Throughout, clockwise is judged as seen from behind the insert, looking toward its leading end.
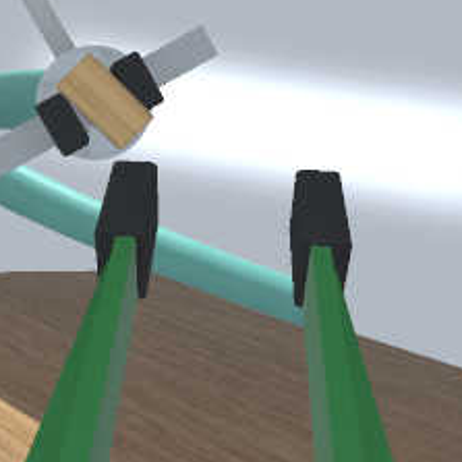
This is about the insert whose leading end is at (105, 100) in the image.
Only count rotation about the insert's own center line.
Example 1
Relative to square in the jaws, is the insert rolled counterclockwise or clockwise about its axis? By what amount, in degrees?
16° clockwise
